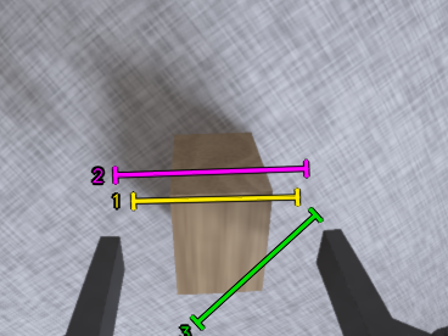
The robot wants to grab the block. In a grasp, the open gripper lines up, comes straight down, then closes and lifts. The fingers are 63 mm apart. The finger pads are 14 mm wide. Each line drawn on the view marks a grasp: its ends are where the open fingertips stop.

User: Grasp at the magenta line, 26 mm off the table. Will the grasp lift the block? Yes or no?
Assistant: Yes
